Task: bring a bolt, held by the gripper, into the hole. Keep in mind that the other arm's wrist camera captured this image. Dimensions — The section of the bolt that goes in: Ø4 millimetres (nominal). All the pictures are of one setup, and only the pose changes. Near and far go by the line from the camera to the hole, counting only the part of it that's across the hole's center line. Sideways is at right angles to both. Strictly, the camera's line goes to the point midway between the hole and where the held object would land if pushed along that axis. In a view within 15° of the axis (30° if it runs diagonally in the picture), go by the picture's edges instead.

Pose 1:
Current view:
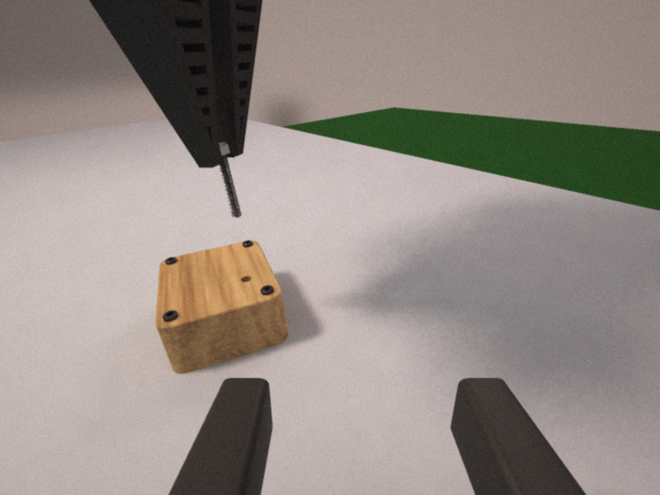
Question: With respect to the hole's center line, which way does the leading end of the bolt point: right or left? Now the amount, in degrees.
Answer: 3° right

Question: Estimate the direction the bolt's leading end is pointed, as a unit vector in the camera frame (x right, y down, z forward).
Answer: [0.10, 0.86, 0.51]

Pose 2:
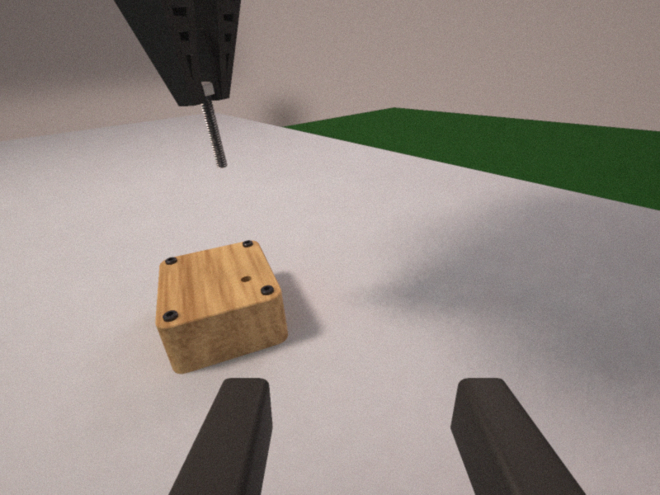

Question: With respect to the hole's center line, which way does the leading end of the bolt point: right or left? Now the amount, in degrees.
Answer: 2° right

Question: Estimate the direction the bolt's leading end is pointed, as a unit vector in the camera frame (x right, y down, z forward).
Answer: [0.06, 0.81, 0.58]

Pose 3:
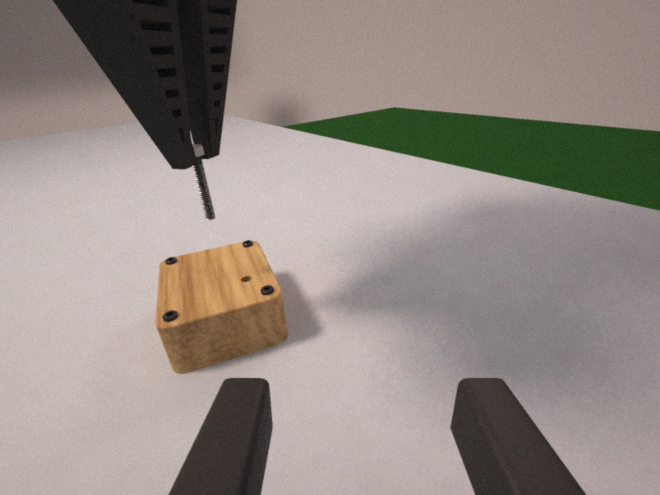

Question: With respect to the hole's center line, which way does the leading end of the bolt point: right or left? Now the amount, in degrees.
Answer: 0°

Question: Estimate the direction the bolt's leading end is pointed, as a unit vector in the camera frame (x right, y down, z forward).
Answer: [0.06, 0.88, 0.47]

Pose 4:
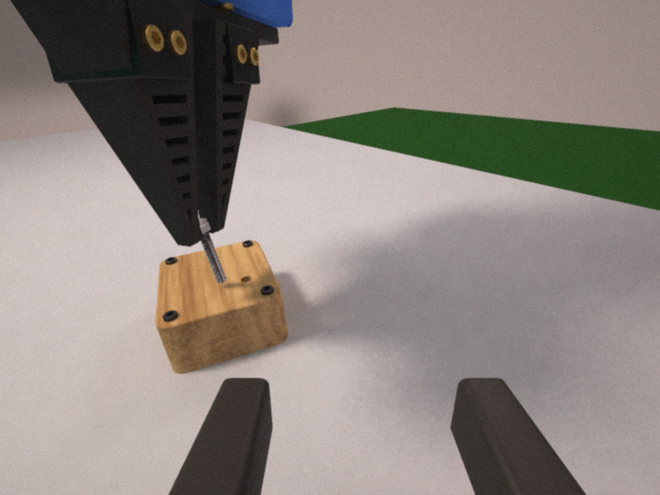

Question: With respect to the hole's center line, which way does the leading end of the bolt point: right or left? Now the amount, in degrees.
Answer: 5° right

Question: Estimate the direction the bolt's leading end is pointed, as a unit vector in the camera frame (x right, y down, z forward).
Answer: [0.11, 0.80, 0.59]

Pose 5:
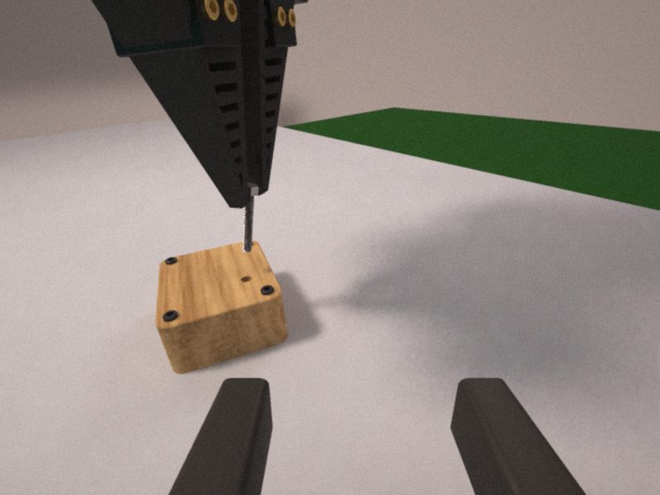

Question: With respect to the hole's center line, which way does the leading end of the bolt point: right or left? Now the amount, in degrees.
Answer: 12° left

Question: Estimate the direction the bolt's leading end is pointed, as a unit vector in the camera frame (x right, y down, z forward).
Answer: [-0.14, 0.89, 0.43]

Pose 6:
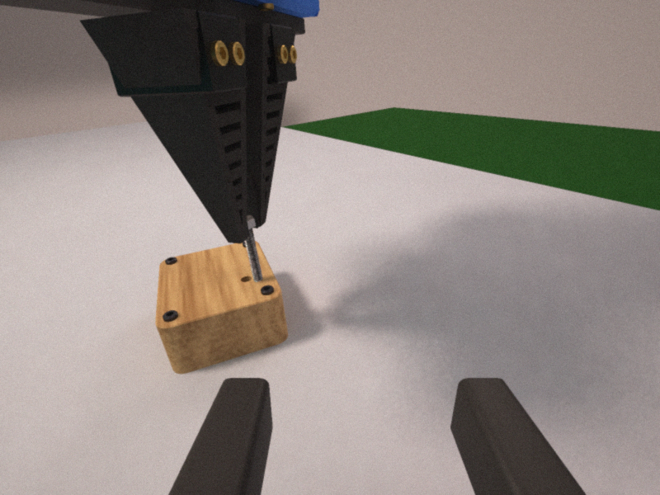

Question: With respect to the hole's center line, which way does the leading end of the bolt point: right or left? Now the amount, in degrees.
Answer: 1° right

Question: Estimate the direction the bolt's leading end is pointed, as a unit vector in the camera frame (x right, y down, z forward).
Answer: [0.08, 0.86, 0.50]

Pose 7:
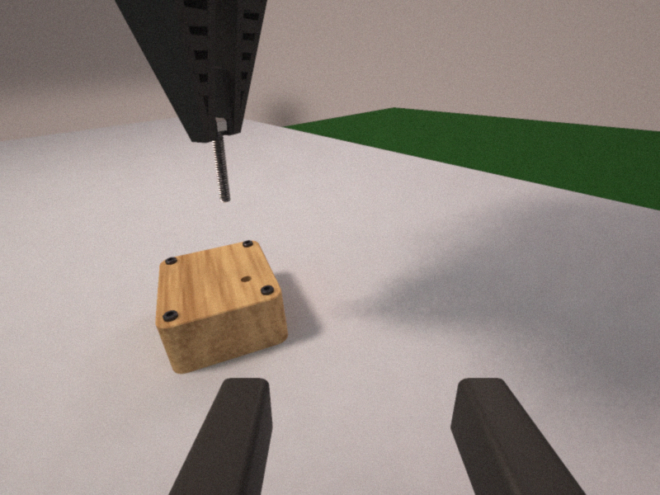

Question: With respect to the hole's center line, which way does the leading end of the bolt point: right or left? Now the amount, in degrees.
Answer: 5° left

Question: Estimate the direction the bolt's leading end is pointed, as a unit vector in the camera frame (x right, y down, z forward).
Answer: [-0.03, 0.87, 0.49]
